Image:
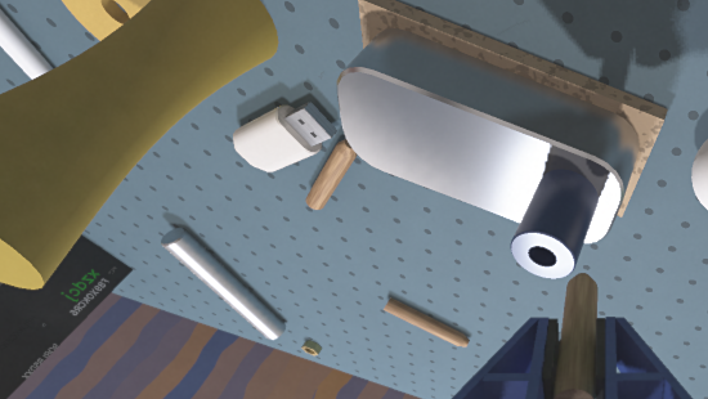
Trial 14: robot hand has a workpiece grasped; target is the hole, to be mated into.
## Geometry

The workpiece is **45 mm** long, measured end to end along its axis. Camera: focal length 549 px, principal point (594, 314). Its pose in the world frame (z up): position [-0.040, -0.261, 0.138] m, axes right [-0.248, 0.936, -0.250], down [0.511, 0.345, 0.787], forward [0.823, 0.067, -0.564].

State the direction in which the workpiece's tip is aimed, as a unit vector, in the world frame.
[0.43, -0.11, -0.90]
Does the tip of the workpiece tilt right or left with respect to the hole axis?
left
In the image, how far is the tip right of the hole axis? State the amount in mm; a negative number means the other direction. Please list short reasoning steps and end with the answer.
Tip at (582, 280), hole at (542, 256)
Gap along the axis ≈ 8.2 mm
Pushed straight in, it lands at (591, 255)
Its miss has a component of 45.2 px right
Scale that way ≈ 4.0 px/mm
Offset = 45.2 / 4.0 = 11.3 mm
So: 11.3
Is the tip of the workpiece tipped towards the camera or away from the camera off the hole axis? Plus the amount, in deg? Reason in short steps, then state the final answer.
If it were straight, the workpiece would be seen about 53° from end-on
It's seen about 28° from end-on
Its back end leans 53 - 28 = 25° towards the camera, so its tip points away from the camera
So: away, 25°
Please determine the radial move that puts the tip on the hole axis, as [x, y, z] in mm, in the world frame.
[7.4, -11.5, 0.0]
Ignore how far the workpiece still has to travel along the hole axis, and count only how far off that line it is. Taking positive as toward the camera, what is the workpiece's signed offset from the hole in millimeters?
+7.7 mm
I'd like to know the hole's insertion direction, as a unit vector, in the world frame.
[0.00, 0.00, -1.00]
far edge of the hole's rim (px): (539, 265)
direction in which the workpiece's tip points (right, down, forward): [0.02, -0.52, 0.85]
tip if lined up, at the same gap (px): (532, 280)
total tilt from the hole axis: 26°
